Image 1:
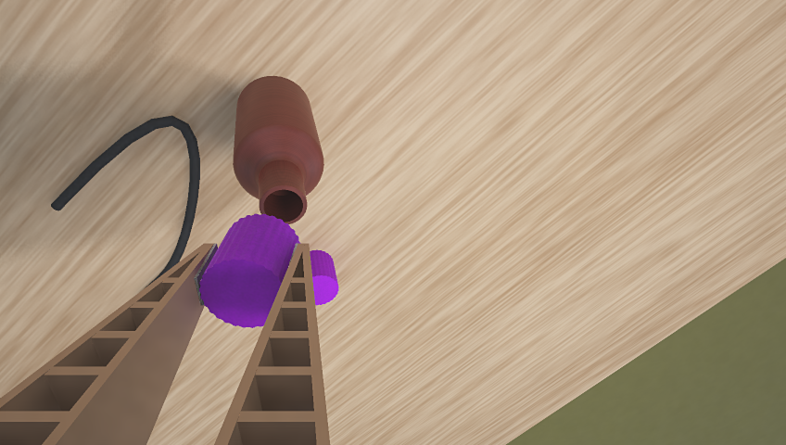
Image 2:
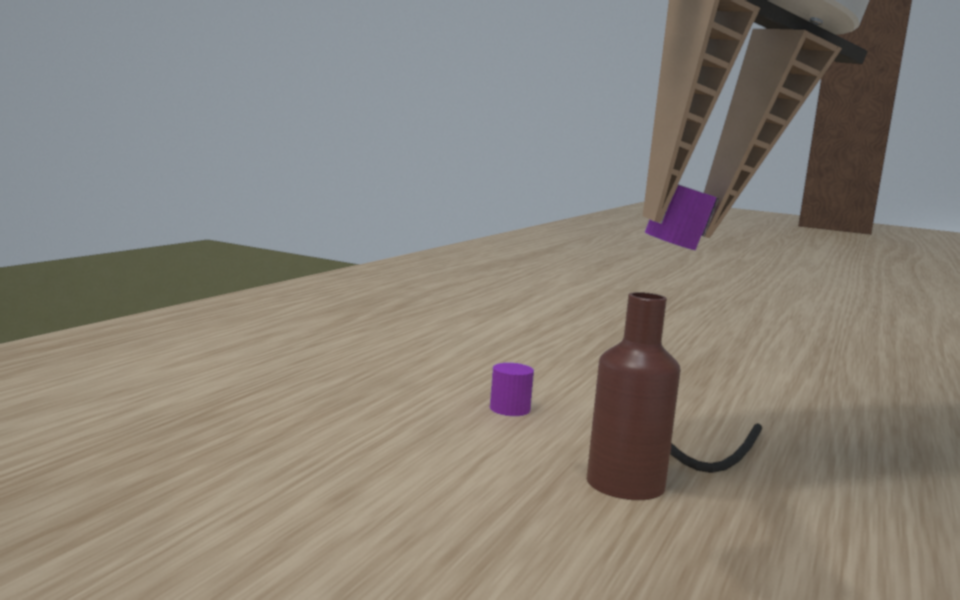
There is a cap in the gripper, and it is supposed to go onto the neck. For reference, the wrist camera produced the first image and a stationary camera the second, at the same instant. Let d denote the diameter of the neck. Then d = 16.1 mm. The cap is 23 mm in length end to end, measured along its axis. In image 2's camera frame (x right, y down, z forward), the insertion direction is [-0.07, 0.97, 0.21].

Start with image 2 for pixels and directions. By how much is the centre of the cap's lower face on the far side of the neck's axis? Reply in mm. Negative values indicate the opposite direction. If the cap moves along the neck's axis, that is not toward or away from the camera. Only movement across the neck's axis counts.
2.5

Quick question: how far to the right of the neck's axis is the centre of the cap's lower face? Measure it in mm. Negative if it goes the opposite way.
6.4

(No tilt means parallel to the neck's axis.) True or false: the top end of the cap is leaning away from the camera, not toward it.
True

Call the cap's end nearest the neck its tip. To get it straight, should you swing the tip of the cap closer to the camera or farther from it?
farther
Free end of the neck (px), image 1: x=283, y=206
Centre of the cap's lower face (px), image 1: x=263, y=246
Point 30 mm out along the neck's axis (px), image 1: x=288, y=261
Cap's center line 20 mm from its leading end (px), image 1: x=246, y=287
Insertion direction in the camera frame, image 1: [-0.23, -0.56, 0.80]
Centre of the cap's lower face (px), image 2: x=669, y=241
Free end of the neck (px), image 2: x=647, y=295
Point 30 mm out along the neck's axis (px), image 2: x=655, y=225
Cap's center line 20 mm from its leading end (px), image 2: x=687, y=195
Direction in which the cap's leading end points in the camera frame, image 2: [-0.31, 0.93, 0.20]
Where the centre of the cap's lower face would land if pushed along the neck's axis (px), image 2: x=663, y=296
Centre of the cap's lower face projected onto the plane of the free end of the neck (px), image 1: x=262, y=204

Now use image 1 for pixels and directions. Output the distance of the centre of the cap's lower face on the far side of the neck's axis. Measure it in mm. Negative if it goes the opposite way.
-1.2

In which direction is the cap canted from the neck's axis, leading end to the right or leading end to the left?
Right

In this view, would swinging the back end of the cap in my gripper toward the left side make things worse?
Yes
